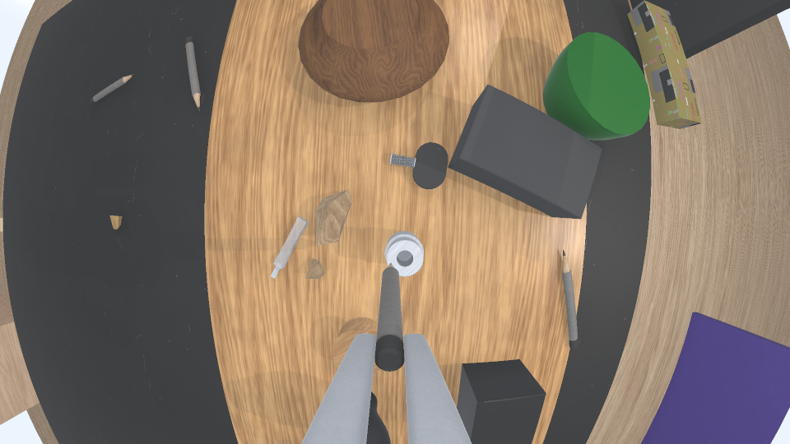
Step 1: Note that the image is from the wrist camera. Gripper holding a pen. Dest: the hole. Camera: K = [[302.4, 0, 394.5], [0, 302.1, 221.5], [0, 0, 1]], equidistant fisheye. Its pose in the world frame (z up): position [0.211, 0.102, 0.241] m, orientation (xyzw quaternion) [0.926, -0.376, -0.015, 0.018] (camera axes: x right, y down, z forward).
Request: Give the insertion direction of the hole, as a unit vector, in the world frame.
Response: [0.00, 0.00, -1.00]
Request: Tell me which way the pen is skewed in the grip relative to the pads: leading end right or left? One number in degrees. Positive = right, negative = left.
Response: -1
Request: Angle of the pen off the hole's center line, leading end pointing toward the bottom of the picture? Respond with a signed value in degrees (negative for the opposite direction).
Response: -7
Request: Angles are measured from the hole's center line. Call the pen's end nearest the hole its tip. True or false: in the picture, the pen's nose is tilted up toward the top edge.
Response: True
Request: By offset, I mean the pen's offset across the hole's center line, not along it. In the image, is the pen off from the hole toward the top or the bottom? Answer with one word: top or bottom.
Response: bottom
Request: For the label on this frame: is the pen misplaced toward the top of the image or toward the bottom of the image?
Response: Bottom
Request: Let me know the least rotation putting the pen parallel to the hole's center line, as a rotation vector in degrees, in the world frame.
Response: [-6, 4, 0]
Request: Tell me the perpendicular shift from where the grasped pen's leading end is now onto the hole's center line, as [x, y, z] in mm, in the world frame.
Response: [7.6, -4.8, 0.0]
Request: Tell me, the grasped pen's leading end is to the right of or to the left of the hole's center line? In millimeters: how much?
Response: Left, 8.8 mm
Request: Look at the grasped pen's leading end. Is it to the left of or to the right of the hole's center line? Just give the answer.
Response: Left
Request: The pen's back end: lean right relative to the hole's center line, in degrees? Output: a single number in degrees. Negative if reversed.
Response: 1
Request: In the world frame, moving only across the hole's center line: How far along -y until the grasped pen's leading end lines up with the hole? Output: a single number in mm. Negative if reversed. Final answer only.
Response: 4.8
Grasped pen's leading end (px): (390, 263)
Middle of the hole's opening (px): (404, 258)
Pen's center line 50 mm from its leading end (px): (390, 297)
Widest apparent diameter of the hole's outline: 17 px
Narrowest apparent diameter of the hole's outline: 16 px
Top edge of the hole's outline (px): (405, 250)
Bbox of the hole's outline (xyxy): [396, 250, 413, 266]
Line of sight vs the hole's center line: 10°
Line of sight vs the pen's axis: 17°
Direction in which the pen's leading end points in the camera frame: [-0.01, -0.17, 0.99]
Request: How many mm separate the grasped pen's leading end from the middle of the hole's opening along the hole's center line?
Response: Can't tell exactly when looking along the axis: roughly 0 to 12 mm. A look from the side would help.
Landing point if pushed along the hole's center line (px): (391, 261)
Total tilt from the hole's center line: 7°
